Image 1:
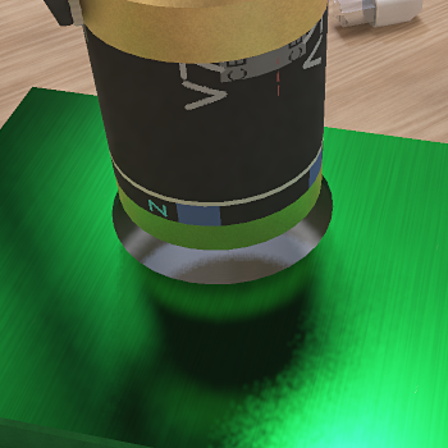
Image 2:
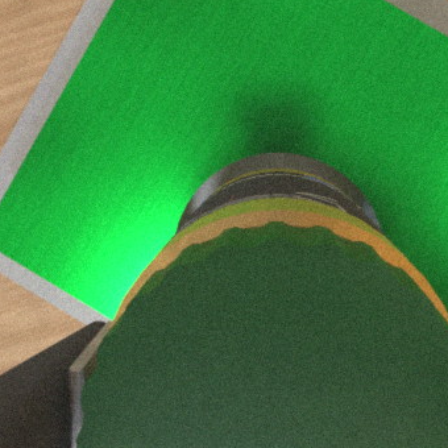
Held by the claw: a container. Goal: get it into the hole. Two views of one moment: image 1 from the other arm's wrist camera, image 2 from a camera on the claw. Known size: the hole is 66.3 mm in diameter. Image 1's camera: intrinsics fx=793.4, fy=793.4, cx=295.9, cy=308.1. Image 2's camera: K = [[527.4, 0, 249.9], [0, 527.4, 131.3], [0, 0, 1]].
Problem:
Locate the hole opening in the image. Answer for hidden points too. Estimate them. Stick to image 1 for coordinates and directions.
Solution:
[223, 203]

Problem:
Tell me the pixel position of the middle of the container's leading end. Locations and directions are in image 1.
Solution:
[221, 184]

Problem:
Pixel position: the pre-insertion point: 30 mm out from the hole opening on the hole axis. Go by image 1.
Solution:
[215, 120]

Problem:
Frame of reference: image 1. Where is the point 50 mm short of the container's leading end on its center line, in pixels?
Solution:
[207, 28]

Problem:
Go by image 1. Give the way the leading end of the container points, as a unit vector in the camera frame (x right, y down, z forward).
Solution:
[-0.01, 0.65, 0.76]

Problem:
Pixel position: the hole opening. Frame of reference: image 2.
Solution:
[278, 259]

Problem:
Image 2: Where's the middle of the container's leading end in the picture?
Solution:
[278, 267]

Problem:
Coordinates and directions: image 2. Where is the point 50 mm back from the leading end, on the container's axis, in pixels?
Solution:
[279, 337]

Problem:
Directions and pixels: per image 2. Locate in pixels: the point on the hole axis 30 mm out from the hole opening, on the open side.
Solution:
[278, 290]

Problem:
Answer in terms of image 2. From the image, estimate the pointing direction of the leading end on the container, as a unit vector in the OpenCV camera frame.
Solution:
[0.05, -0.03, 1.00]

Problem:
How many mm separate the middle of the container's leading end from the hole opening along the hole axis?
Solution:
7 mm

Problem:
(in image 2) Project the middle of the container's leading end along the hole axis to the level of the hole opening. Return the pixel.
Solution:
[278, 260]

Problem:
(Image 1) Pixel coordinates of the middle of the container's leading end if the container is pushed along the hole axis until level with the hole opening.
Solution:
[222, 202]
